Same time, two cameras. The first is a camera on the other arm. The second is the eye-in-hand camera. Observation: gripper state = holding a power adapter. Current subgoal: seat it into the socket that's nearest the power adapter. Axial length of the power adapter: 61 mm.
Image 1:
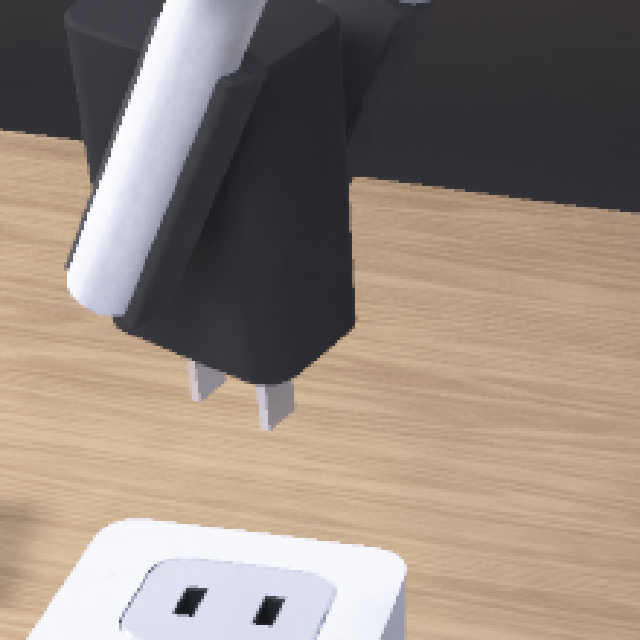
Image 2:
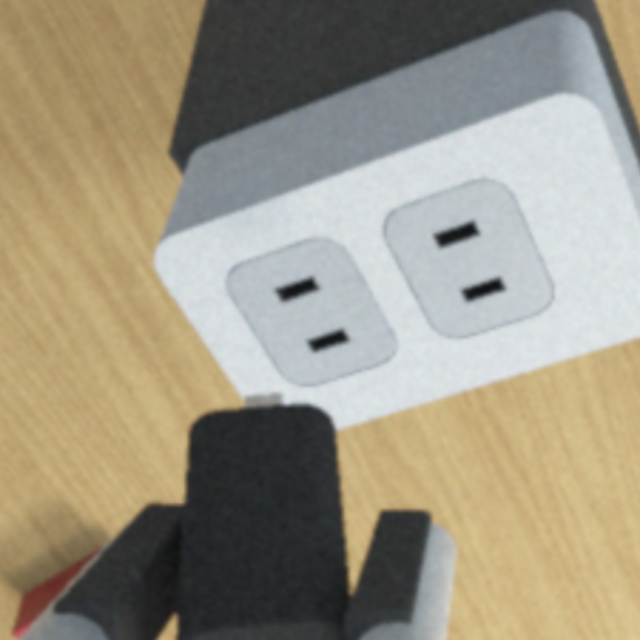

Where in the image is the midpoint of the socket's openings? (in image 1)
(229,605)
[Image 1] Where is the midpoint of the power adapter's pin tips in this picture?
(243,406)
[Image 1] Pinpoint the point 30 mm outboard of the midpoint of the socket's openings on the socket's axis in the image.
(220,436)
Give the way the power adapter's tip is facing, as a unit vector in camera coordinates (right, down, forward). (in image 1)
[-0.01, 0.70, 0.71]
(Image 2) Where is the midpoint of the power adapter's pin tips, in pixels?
(268,427)
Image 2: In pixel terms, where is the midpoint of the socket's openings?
(312,315)
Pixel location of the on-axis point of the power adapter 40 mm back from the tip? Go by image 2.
(271,596)
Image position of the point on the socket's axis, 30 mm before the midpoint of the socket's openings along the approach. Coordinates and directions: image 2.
(293,419)
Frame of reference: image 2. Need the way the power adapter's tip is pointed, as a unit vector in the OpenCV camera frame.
[-0.14, -0.61, 0.78]
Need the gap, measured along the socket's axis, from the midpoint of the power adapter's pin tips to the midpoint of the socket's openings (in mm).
34 mm
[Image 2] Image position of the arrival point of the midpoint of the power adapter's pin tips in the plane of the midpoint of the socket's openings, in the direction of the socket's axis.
(293,308)
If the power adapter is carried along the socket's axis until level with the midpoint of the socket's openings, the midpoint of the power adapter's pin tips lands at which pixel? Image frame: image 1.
(252,598)
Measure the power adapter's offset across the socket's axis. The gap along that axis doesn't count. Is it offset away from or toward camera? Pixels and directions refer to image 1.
Away
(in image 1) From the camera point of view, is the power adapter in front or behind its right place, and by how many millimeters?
Behind, 2 mm
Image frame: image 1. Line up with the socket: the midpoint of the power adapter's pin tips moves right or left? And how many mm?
Left, 4 mm
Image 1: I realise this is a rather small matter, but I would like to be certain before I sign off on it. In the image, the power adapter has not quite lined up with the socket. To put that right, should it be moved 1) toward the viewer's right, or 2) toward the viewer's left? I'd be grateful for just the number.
2
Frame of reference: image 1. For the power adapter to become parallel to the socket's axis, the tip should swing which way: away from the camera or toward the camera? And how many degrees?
Toward, 9.2°
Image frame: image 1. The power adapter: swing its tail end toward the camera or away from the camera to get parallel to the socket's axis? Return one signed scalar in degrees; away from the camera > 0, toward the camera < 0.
+9.2
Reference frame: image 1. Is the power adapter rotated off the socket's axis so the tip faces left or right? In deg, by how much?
Right, 2.9°
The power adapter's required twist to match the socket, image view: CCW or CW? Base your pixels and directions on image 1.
CCW
